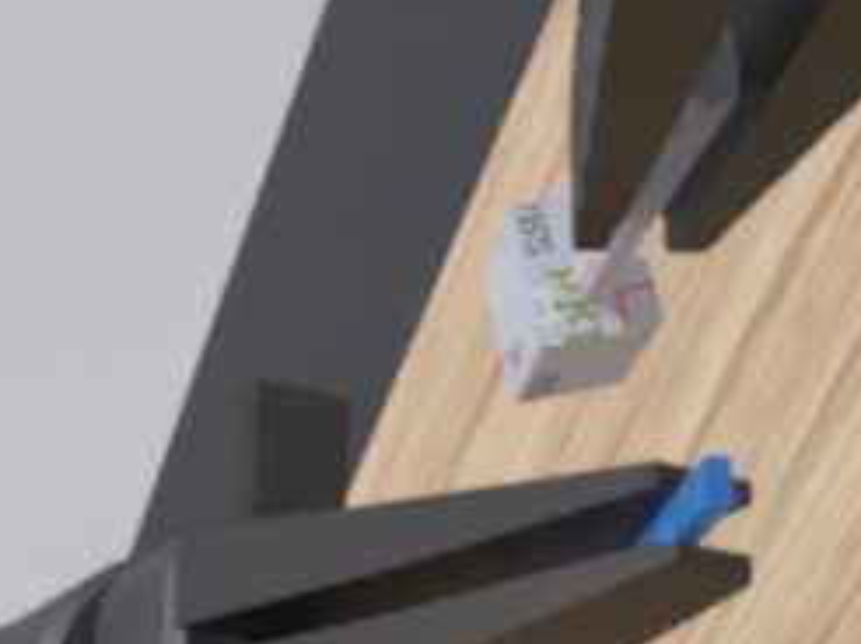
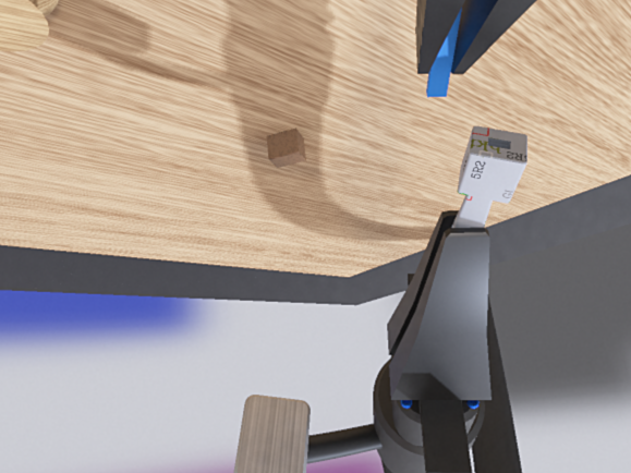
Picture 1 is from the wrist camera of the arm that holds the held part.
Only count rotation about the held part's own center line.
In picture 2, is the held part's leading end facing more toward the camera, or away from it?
Toward
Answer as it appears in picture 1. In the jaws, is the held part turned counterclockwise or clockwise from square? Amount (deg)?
14° counterclockwise
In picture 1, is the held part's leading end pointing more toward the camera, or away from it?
Away
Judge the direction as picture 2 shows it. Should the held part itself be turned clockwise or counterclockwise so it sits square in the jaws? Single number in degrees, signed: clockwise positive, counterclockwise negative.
-14
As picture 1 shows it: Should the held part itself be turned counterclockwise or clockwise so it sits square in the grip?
Clockwise
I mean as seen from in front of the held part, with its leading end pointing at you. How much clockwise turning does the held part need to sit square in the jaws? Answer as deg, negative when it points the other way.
-14
